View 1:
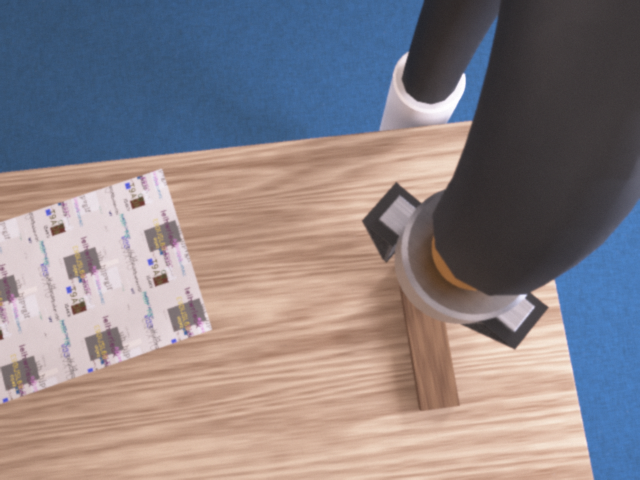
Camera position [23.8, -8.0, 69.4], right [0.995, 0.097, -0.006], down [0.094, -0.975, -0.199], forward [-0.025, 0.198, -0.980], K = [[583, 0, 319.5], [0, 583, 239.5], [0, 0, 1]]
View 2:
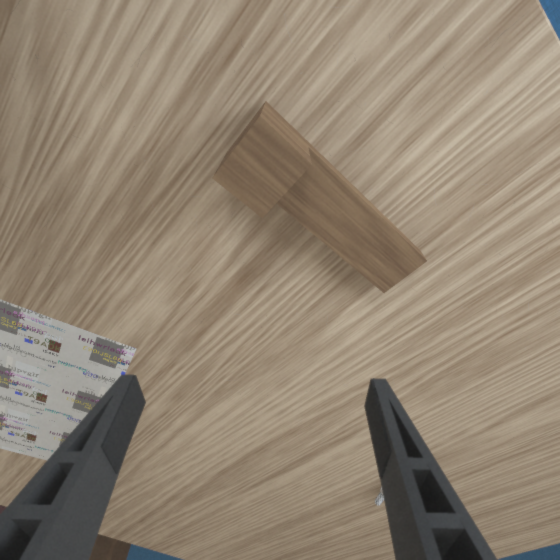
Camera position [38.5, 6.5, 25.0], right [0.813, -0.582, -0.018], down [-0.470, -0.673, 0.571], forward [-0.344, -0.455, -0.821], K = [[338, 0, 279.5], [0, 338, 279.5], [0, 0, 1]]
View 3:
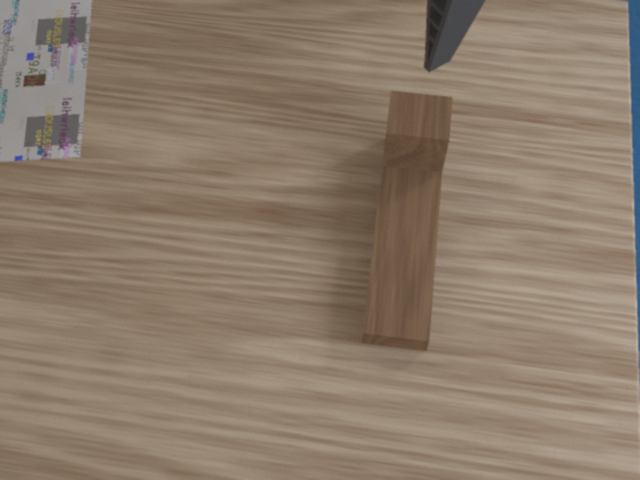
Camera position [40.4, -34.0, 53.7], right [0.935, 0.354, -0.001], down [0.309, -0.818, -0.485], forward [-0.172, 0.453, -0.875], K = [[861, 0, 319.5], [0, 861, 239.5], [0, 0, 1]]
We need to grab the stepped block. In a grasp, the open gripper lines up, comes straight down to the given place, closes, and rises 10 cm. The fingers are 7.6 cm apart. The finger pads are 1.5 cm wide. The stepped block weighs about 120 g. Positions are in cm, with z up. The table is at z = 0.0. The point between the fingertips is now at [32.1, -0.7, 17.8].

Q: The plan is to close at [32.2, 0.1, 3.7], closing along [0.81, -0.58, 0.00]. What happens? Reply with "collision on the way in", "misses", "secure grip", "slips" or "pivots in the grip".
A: slips
